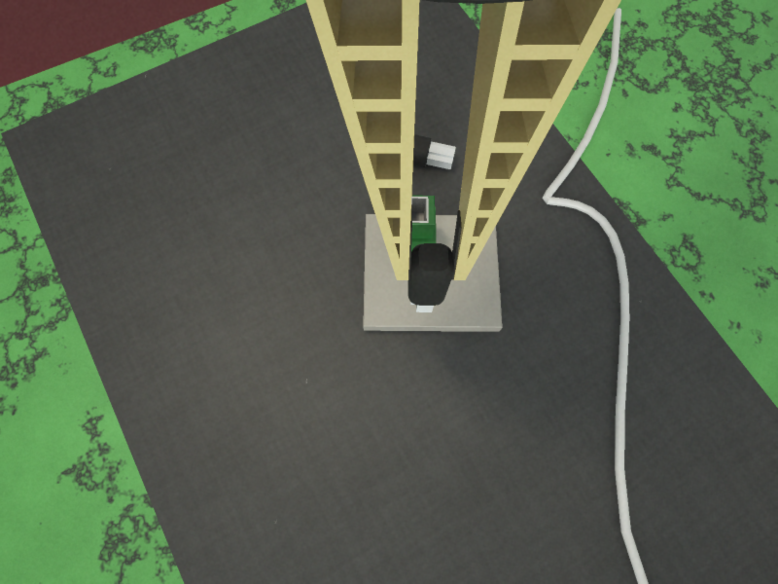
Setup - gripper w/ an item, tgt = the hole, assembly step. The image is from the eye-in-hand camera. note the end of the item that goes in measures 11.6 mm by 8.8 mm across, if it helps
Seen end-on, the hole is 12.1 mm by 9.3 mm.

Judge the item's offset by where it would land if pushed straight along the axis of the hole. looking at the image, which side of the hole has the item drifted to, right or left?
right

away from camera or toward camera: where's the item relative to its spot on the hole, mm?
toward camera, 49.7 mm

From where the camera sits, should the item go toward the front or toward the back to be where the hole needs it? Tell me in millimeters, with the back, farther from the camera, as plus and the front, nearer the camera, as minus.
+49.7 mm
